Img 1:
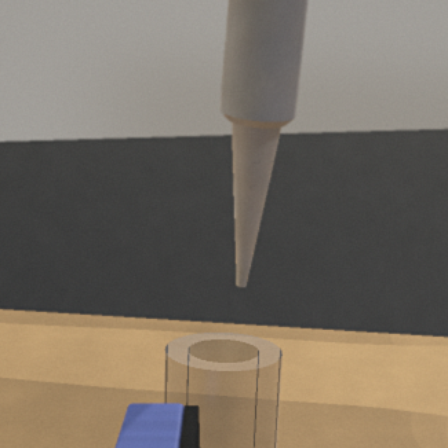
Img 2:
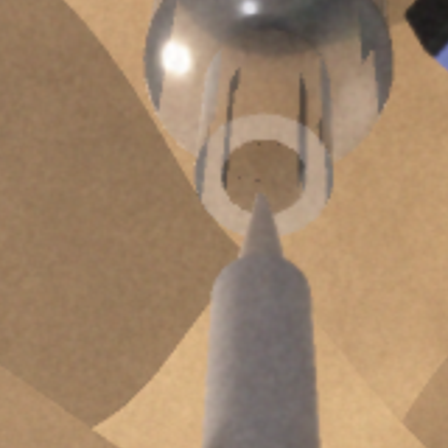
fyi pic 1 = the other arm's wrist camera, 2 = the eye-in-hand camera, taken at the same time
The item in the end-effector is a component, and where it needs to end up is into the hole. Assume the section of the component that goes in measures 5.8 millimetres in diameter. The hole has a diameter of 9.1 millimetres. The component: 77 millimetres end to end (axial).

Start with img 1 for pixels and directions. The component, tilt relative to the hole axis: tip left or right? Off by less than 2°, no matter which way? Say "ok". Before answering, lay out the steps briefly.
Tip at [241, 285]
30 mm back along its center line: [264, 36]
If it were straight, that would be at [252, 33]
The difference has a component of 12.2 px right
At about 8.85 px/mm, that's 12.2 / 8.85 = 1.4 mm
Its back end leans asin(1.4 / 30) = 3° that way, so its tip points left
So: Left
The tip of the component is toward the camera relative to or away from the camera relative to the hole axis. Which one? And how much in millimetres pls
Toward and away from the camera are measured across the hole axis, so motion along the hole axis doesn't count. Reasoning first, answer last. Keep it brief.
Img 1: tip at [241, 285], hole at [223, 350]
Img 2: tip at [261, 198], hole at [263, 177]
Let g be the gap along the axis, d the offset away from img 1's camera, and s the offset to the right in img 1
s ≈ 1.9 mm
In img 1 it looks 8.1 mm out along the axis: 0.94 g + 0.33 d = 8.1
In img 2 it looks -0.2 mm across the axis (right is positive): -0.62 d - 0.79 s = -0.2
Solving: g = 9.4 mm, d = -2.1 mm
So: 2.1 mm toward
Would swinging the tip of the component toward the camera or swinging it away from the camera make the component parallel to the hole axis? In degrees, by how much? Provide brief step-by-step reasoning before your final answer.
If it were straight, the component would be seen about 74° from end-on
It's seen about 69° from end-on
Its back end leans 74 - 69 = 5° toward the camera, so its tip points away from the camera
So: 5° toward
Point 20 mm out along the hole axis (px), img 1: [229, 195]
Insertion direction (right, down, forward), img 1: [-0.05, 0.95, 0.31]
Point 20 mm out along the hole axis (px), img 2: [259, 279]
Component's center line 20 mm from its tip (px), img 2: [261, 291]
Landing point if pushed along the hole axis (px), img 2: [263, 153]
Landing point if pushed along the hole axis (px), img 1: [238, 356]
